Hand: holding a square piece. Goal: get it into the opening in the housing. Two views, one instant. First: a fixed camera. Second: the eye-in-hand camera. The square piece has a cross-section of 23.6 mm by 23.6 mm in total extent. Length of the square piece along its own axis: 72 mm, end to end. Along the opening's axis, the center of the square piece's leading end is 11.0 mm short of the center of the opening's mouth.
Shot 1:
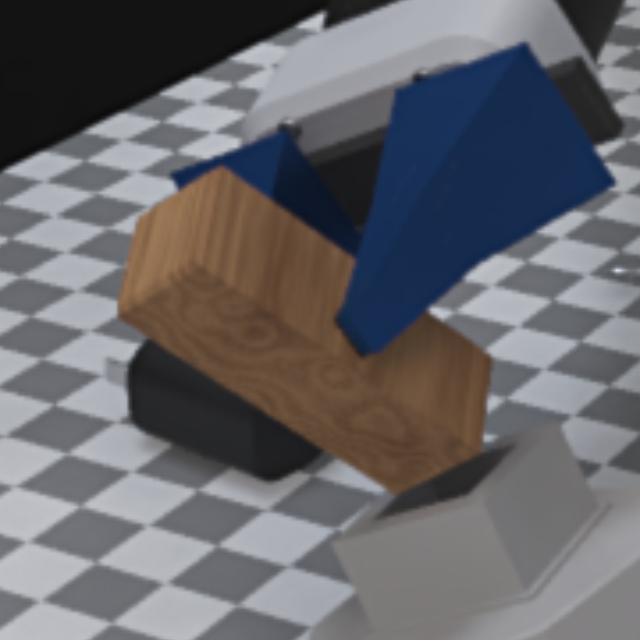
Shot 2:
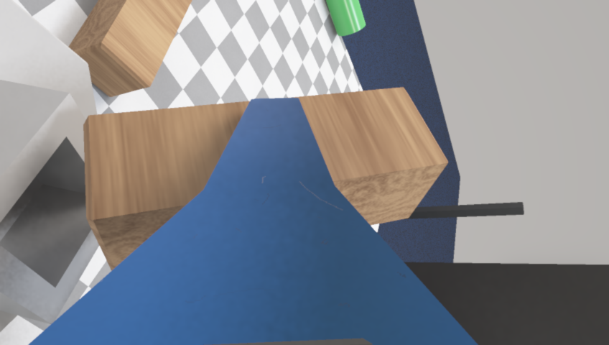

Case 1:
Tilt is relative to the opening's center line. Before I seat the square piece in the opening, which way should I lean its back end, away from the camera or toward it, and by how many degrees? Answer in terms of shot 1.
Away from the camera, by 21 degrees.
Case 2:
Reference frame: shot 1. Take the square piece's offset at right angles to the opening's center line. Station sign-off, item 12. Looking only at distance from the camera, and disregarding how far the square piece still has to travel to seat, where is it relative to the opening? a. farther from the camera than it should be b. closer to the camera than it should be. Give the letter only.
b
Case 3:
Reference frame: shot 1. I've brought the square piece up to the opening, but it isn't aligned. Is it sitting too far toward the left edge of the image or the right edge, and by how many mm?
The right edge, 5.0 mm
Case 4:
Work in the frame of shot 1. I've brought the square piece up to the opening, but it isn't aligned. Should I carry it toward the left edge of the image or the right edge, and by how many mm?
The left edge, 5.0 mm
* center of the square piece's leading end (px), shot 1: [448, 428]
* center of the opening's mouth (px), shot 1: [446, 481]
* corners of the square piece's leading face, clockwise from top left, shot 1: [416, 405], [492, 366], [481, 453], [404, 490]
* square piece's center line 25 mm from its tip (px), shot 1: [355, 366]
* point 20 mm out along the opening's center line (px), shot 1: [403, 393]
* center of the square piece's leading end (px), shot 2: [97, 200]
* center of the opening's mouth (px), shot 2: [60, 214]
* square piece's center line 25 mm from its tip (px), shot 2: [223, 181]
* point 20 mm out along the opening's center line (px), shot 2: [146, 234]
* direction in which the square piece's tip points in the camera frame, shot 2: [-0.94, 0.15, -0.32]
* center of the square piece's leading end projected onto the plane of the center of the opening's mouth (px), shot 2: [48, 189]
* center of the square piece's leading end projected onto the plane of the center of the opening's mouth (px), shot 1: [472, 477]
